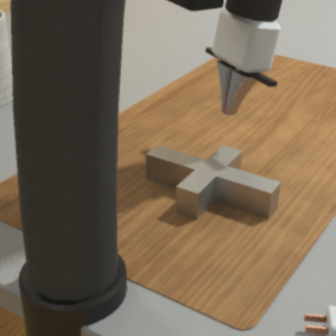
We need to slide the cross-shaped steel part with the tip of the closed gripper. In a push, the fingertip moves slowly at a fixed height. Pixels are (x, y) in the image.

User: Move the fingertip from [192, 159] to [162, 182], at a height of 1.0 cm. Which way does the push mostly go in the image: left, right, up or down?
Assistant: left

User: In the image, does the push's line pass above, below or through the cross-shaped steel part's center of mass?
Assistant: Above it

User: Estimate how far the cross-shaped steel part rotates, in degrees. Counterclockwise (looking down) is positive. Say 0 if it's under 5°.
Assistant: 33
